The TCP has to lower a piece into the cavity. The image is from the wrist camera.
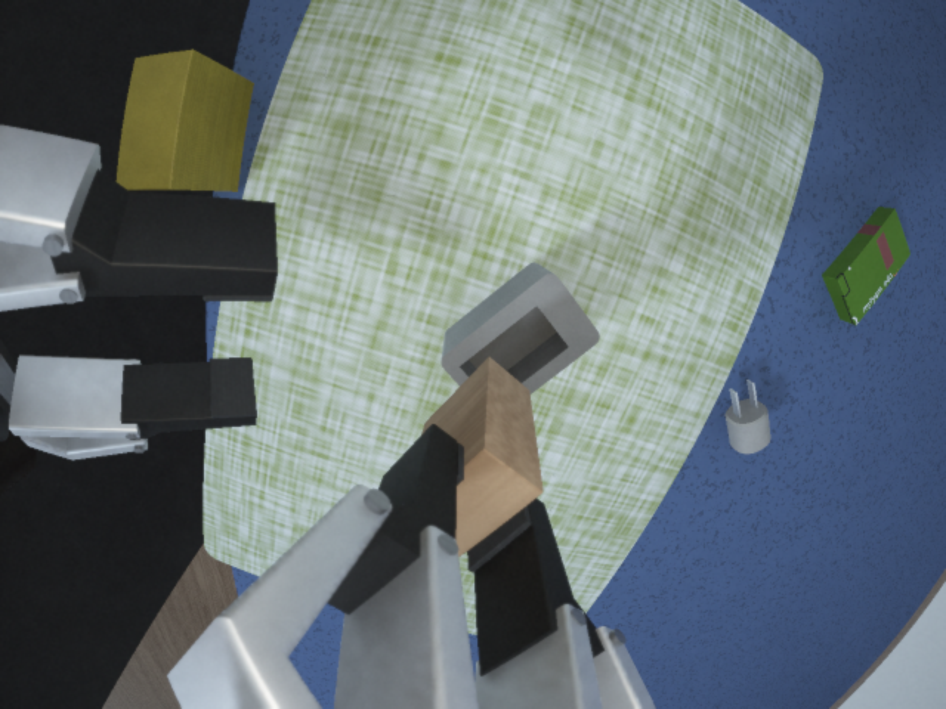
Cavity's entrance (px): x=514, y=356
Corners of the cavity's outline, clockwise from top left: x=459, y=366, x=536, y=305, x=568, y=347, x=493, y=404
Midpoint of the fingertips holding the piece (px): x=465, y=492
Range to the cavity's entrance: 18.7 cm
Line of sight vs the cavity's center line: 19 deg
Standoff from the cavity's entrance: 13.6 mm
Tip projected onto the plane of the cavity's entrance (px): x=475, y=393
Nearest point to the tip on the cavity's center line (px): x=518, y=367
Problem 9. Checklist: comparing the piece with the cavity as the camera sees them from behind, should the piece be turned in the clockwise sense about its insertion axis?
Yes
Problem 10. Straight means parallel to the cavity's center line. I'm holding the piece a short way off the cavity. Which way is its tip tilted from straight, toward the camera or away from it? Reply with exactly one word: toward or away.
toward
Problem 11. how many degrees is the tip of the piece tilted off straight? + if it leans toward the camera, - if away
+2°
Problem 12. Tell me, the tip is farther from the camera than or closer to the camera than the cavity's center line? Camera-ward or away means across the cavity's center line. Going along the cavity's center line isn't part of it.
Farther
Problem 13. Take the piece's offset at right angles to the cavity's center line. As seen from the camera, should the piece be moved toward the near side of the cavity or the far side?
near
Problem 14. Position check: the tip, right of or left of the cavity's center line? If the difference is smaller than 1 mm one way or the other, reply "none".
Left
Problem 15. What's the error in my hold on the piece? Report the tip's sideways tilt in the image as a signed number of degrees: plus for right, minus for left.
5°
